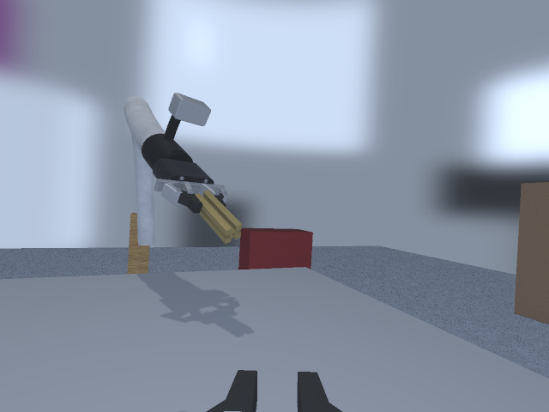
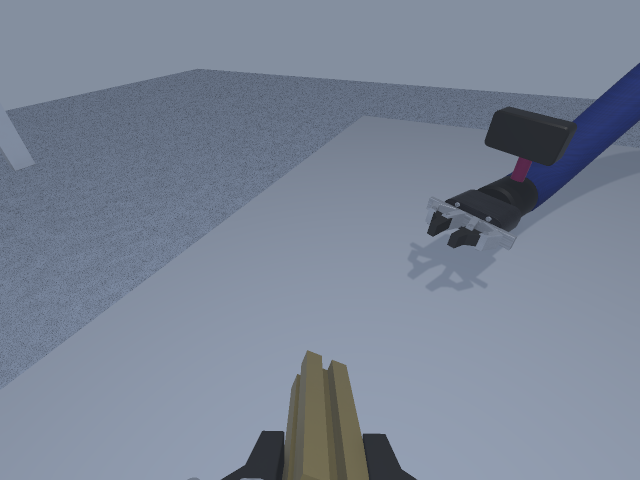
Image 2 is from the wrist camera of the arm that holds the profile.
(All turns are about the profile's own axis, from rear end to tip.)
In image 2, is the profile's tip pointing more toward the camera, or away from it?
Away
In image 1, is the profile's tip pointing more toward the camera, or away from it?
Toward
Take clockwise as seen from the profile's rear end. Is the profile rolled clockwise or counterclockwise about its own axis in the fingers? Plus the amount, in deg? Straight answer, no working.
22 degrees clockwise
